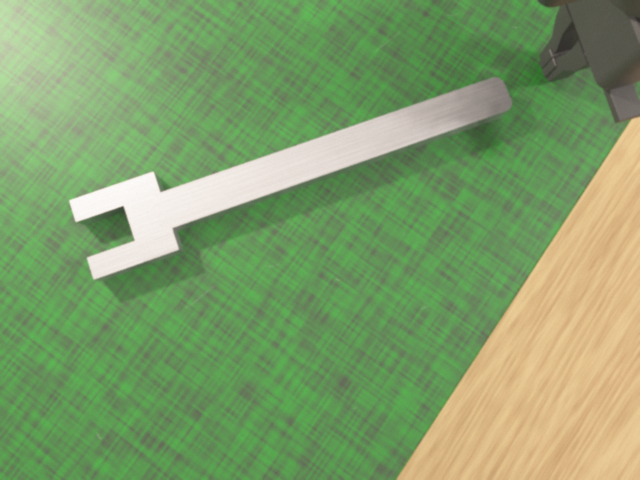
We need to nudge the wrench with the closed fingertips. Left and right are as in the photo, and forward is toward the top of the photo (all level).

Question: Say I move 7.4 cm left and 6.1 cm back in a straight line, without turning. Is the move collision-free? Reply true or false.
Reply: false
